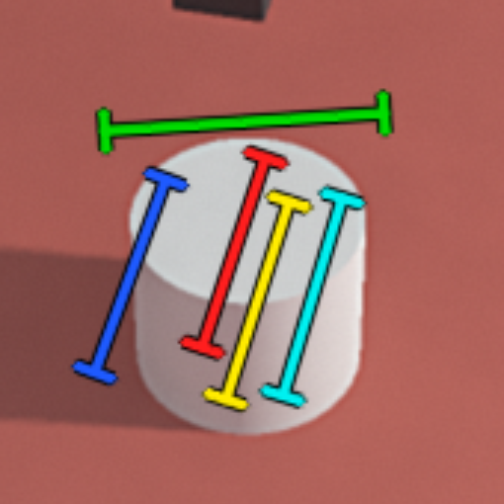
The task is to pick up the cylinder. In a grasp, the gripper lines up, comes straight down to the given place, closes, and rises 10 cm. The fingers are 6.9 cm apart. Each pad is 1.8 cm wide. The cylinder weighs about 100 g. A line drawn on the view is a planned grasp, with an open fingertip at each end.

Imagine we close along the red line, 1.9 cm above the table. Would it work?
No
